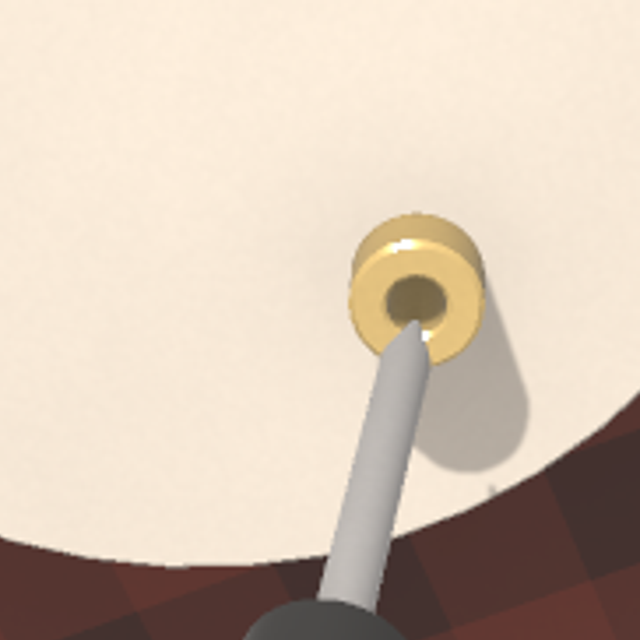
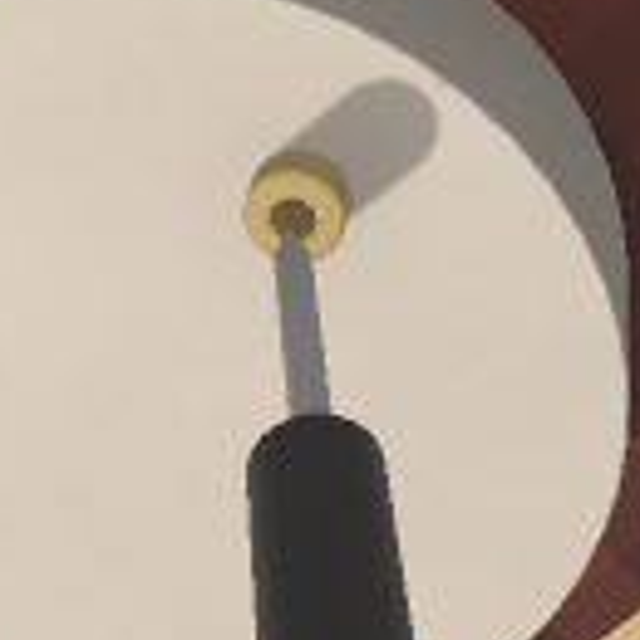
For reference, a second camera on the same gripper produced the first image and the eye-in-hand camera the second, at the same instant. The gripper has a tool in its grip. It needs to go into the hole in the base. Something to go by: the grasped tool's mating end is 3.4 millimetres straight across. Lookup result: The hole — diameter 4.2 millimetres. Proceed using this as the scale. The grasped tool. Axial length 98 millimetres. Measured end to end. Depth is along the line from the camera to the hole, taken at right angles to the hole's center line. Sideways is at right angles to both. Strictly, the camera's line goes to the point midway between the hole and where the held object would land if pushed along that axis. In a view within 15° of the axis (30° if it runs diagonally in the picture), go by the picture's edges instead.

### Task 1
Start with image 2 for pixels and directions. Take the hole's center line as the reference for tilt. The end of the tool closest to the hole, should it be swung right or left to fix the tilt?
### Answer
It should be swung right.
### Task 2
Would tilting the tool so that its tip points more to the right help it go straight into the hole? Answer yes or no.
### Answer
yes
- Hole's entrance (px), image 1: (416, 307)
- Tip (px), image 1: (415, 322)
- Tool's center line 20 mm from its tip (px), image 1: (374, 487)
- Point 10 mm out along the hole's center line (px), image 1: (413, 364)
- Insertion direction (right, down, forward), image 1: [0.00, -0.53, 0.85]
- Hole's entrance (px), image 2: (293, 220)
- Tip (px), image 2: (289, 233)
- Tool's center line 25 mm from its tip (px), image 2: (305, 377)
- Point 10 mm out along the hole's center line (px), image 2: (278, 268)
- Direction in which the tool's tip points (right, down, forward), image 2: [-0.18, -0.56, 0.81]
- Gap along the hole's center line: 2.7 mm
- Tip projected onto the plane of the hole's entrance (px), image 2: (293, 220)
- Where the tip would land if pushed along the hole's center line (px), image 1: (416, 307)
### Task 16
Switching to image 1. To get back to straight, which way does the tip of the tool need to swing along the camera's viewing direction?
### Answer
Away from the camera
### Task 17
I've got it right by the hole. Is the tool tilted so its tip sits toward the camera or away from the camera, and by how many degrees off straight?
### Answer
Tip toward the camera, 8.9°
